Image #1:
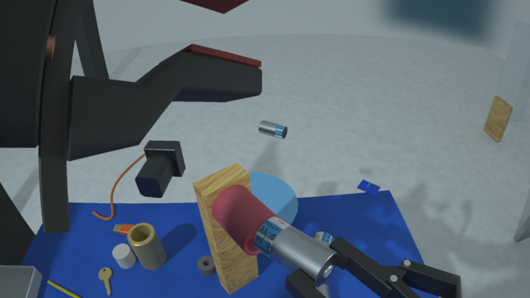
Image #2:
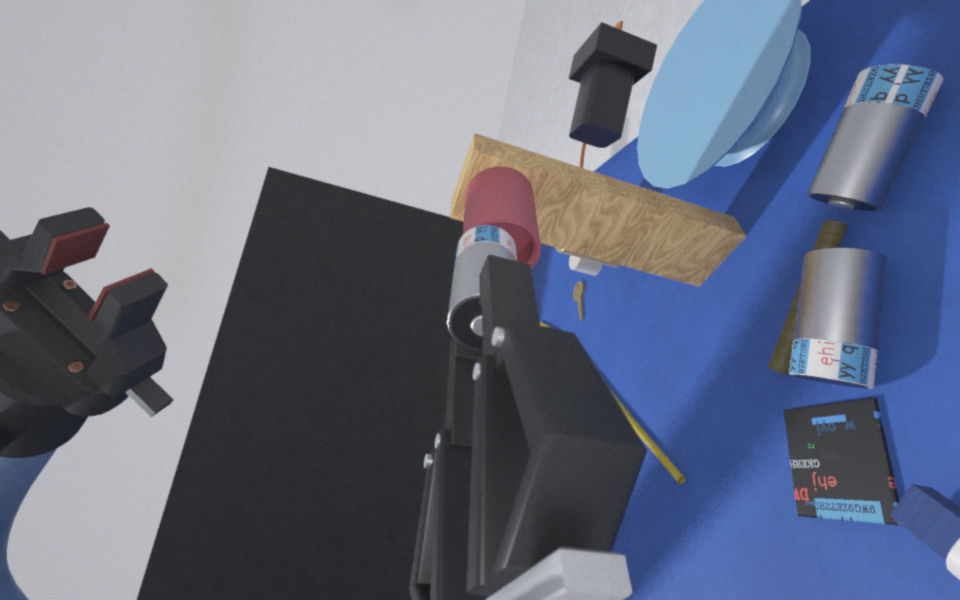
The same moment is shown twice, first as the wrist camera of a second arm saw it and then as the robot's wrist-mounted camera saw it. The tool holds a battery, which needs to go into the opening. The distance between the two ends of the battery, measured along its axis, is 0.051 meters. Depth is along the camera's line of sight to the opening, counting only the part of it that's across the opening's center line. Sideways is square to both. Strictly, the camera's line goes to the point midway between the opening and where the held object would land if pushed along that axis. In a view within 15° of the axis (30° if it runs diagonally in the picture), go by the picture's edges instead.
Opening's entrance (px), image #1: (264, 237)
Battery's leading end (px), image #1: (267, 233)
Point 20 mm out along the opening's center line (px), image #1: (282, 254)
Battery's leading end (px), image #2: (486, 251)
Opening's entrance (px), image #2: (501, 251)
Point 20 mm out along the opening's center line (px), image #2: (502, 282)
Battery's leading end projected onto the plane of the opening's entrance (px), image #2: (486, 246)
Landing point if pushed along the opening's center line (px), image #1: (264, 230)
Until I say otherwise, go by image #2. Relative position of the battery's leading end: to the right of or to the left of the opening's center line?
Left
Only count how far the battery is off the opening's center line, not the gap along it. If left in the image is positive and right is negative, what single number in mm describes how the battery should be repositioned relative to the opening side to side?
-6.6 mm
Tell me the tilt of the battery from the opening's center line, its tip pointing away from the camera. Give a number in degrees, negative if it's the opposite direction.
9
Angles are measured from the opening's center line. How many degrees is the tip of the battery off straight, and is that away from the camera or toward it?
9°, away from the camera
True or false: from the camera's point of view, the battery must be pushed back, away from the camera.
True
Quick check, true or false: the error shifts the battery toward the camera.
True
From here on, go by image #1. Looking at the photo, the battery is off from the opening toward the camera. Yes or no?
Yes
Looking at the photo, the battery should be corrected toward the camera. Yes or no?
No
